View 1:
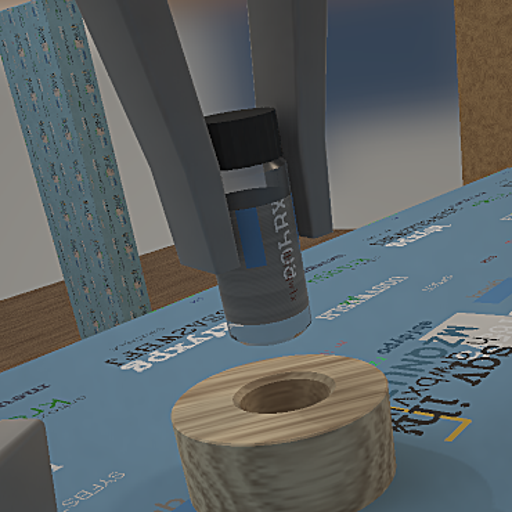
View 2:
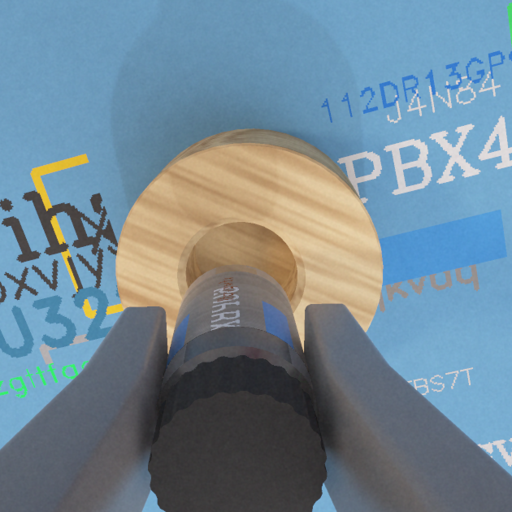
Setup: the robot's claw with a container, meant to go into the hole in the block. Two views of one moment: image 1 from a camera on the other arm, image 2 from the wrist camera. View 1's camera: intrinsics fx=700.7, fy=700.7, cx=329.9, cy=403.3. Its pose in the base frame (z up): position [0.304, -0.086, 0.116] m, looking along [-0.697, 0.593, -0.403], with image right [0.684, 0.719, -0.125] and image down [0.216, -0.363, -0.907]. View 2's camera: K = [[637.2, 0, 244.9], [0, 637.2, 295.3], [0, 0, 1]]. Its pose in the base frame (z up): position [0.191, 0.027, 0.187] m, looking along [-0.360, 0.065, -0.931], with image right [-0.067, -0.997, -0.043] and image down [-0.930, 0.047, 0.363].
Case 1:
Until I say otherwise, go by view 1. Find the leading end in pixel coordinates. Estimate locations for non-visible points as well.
[271, 331]

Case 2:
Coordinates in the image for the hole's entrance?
[284, 391]

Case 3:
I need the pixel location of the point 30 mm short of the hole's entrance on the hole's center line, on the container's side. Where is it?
[269, 302]

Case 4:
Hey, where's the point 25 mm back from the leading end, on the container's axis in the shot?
[256, 254]

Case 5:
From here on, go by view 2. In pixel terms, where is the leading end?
[235, 316]

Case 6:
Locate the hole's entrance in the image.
[241, 278]

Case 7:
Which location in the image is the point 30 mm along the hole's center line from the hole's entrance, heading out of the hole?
[234, 325]

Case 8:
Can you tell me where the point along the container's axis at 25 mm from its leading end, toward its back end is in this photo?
[236, 359]

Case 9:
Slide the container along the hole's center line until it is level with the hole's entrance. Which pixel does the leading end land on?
[239, 286]

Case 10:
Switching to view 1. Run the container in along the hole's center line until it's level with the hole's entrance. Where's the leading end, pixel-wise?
[281, 389]

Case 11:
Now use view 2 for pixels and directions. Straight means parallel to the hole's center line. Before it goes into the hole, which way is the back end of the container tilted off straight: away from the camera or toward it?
The back end is tilted 4° toward the camera.

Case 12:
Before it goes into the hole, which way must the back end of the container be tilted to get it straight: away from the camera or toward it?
The back end must be tilted 4° away from the camera.

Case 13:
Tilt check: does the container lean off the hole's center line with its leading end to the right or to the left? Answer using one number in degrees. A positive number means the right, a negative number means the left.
-3

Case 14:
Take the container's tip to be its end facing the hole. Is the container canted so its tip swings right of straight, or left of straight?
Left

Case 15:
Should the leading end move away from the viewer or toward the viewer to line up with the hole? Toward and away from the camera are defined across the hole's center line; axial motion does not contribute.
toward

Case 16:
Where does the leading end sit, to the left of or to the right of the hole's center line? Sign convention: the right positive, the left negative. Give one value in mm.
0.0

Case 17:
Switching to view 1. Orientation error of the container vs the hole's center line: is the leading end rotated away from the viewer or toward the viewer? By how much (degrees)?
5° away

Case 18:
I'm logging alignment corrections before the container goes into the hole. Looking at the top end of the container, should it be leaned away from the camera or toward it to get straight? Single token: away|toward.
away
